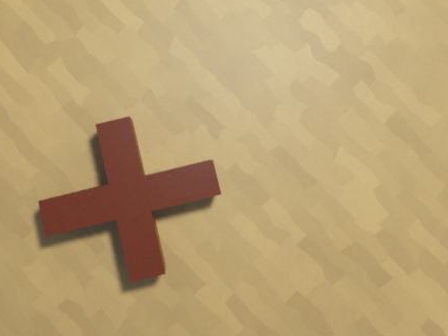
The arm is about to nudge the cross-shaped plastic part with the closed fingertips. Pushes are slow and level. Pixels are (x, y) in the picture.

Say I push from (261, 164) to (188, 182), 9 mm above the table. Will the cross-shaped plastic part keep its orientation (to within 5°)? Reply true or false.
true
